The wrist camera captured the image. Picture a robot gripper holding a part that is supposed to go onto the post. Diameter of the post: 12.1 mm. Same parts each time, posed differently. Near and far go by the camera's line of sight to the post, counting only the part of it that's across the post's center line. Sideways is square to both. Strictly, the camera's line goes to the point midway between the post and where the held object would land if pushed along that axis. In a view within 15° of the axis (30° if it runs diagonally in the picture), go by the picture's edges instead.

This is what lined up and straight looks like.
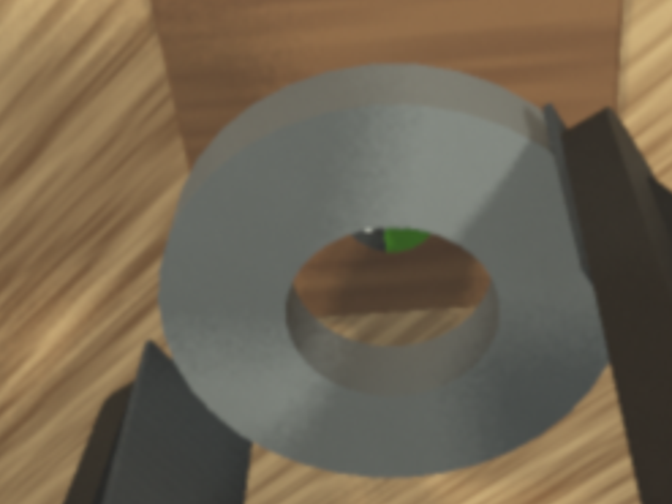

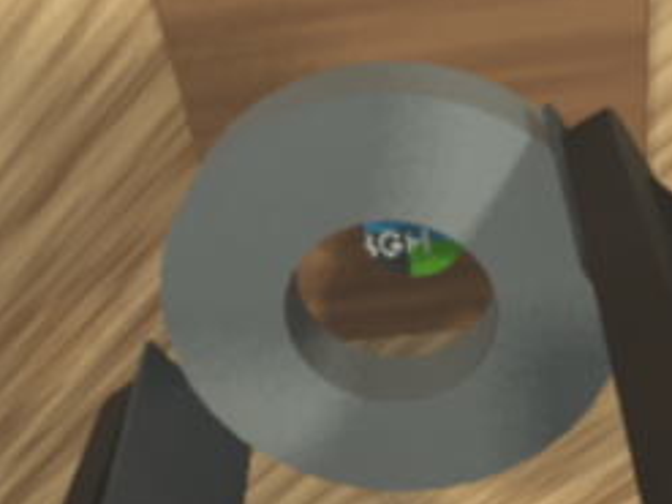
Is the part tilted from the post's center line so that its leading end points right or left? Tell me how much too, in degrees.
Right, 4 degrees
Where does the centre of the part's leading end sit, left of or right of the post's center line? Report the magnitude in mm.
Left, 2 mm
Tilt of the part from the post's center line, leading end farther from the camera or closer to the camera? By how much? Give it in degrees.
Farther, 5 degrees
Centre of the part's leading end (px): [396, 273]
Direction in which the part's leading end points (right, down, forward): [0.07, -0.56, 0.82]

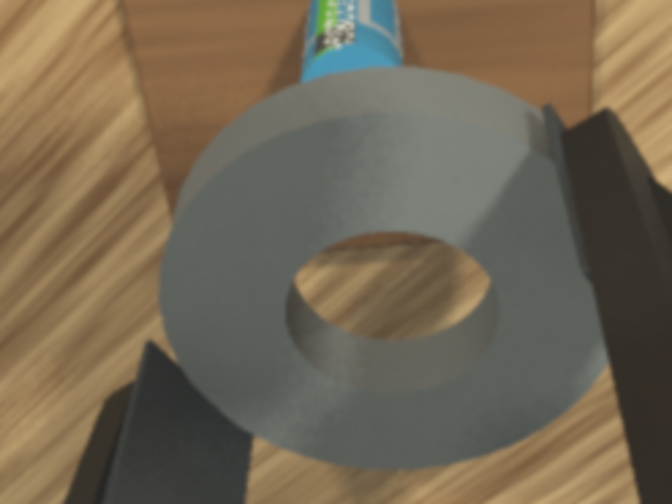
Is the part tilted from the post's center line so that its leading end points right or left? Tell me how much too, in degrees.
Right, 2 degrees
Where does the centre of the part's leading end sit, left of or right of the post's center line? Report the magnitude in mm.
Right, 4 mm
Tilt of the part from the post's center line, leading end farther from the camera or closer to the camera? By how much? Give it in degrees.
Closer, 6 degrees
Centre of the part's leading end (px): [392, 265]
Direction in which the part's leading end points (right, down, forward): [0.01, -0.68, 0.73]

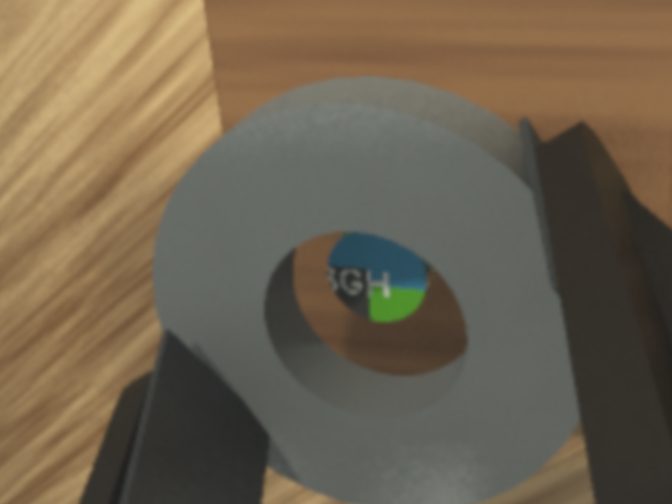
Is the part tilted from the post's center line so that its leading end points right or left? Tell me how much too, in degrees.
0 degrees
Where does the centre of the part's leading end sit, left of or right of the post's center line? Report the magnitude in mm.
Right, 2 mm
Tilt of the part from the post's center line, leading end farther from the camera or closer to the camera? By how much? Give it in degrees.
0 degrees
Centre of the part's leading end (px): [387, 290]
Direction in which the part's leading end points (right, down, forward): [0.29, -0.51, 0.81]

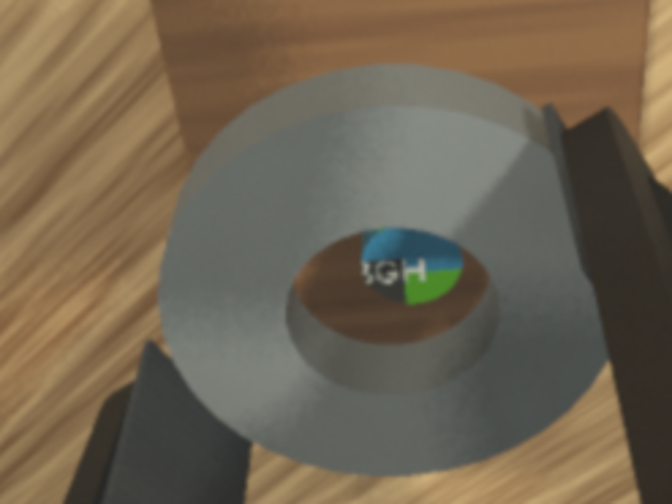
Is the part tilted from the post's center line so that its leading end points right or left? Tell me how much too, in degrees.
0 degrees
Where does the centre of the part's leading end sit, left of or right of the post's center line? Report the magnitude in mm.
Left, 2 mm
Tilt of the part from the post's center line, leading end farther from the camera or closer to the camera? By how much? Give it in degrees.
0 degrees
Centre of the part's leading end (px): [391, 267]
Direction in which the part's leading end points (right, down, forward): [-0.01, -0.64, 0.76]

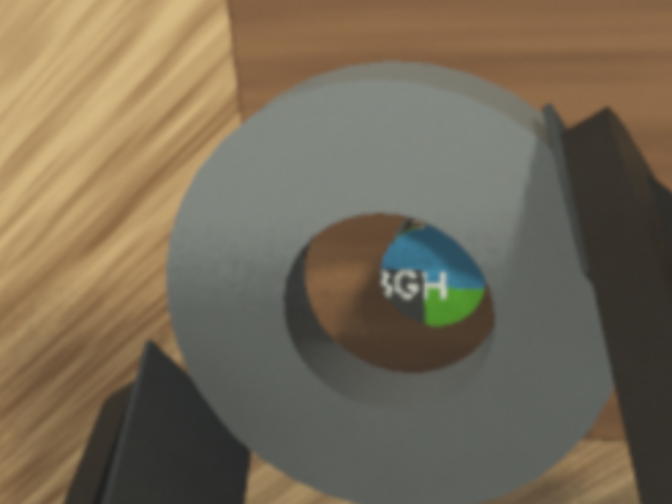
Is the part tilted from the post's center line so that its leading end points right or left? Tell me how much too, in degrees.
0 degrees
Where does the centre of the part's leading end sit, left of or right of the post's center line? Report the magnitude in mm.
Left, 3 mm
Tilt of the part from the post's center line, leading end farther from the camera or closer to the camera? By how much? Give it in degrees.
0 degrees
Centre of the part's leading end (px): [403, 283]
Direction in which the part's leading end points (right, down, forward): [0.20, -0.44, 0.88]

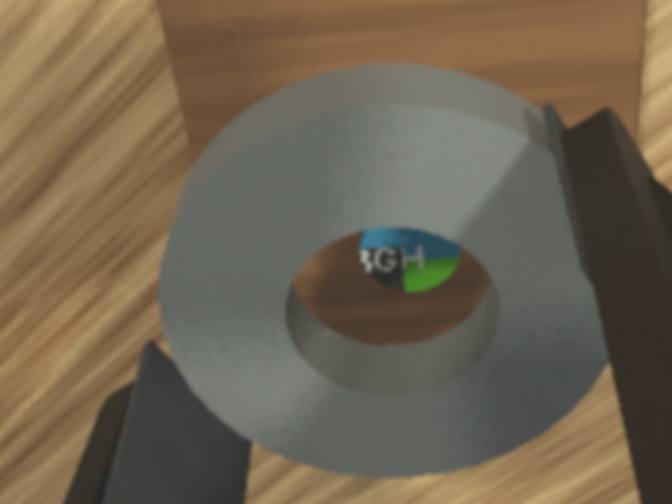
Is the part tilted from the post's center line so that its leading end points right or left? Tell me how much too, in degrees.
0 degrees
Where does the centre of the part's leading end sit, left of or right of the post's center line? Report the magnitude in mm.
Left, 2 mm
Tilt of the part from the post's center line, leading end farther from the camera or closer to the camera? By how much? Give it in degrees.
0 degrees
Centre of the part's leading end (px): [391, 268]
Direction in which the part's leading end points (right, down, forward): [0.00, -0.64, 0.77]

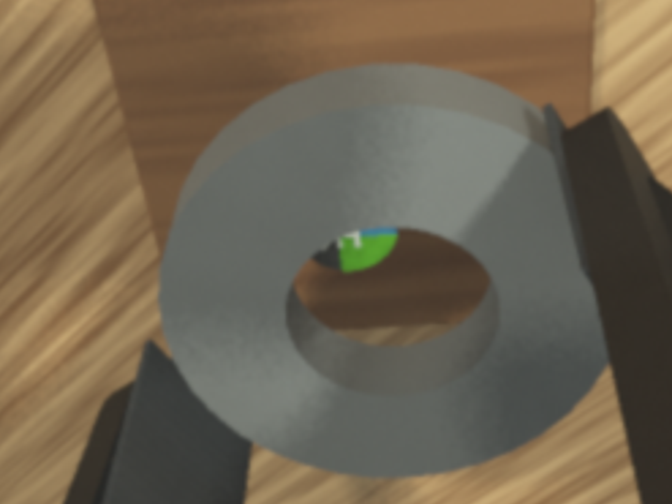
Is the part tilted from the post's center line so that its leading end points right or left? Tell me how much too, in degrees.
0 degrees
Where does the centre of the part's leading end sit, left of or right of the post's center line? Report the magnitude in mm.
Right, 5 mm
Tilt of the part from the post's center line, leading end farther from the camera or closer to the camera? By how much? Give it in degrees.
0 degrees
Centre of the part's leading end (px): [391, 268]
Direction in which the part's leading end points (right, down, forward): [0.00, -0.64, 0.77]
